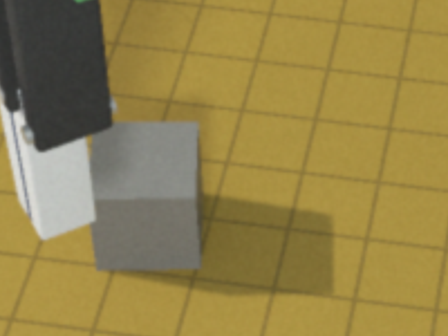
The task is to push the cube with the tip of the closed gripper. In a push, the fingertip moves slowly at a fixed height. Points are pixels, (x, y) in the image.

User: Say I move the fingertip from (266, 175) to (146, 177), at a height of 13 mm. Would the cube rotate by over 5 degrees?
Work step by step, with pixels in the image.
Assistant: In the image, it goes mostly left.
The center of mass is at (147, 196). Projected to the push's height, it's at (147, 202).
The push's line passes above the center of mass.
Pushing left, above the center of mass, turns it counterclockwise.
Answer: Yes
